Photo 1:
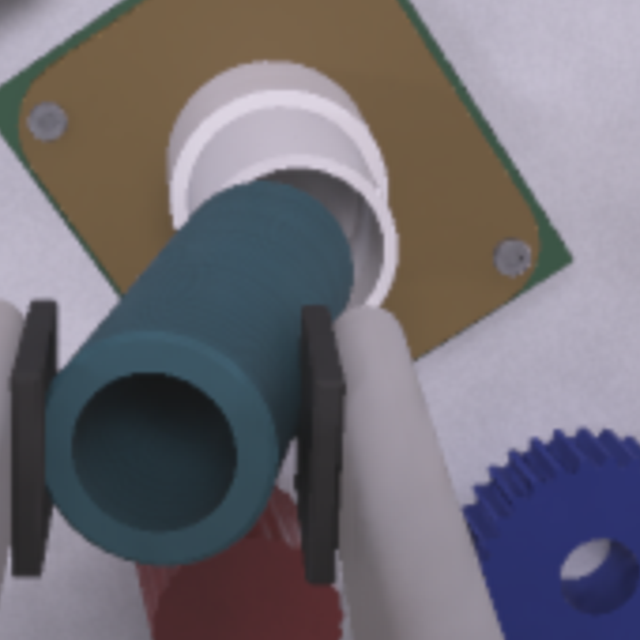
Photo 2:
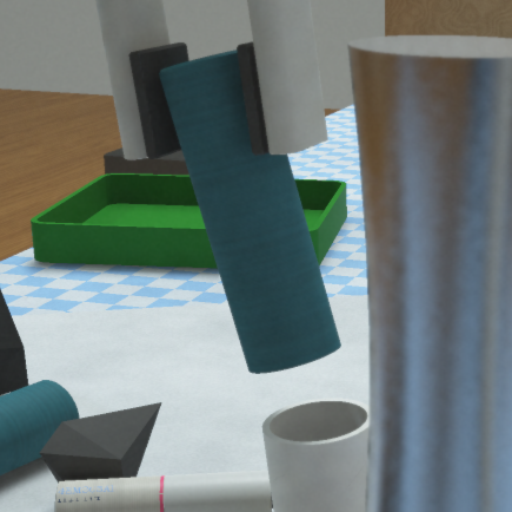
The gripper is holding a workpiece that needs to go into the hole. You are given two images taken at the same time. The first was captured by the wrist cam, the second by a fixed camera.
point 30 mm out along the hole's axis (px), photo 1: (322, 343)
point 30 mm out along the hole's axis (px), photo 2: (301, 280)
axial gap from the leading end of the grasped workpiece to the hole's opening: 13 mm
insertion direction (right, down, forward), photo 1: [-0.03, -0.34, 0.94]

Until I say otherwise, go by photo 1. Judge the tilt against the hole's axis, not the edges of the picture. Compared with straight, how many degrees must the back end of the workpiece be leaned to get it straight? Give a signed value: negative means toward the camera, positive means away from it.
+7°

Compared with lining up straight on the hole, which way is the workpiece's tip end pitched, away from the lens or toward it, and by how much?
Away from the lens, 7°
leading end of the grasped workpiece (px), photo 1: (263, 270)

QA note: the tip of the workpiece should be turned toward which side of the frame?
Left
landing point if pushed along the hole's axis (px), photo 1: (254, 236)
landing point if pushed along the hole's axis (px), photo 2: (302, 414)

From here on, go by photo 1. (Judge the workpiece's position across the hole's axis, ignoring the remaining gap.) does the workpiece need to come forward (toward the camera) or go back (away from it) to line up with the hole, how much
back, 3 mm
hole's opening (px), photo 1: (296, 253)
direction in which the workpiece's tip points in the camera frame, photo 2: [0.24, 0.94, 0.23]
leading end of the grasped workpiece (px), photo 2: (295, 357)
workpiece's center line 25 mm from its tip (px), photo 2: (260, 238)

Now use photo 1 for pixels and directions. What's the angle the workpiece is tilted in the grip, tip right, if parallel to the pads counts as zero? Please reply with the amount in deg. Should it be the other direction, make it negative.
+10
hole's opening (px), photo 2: (318, 420)
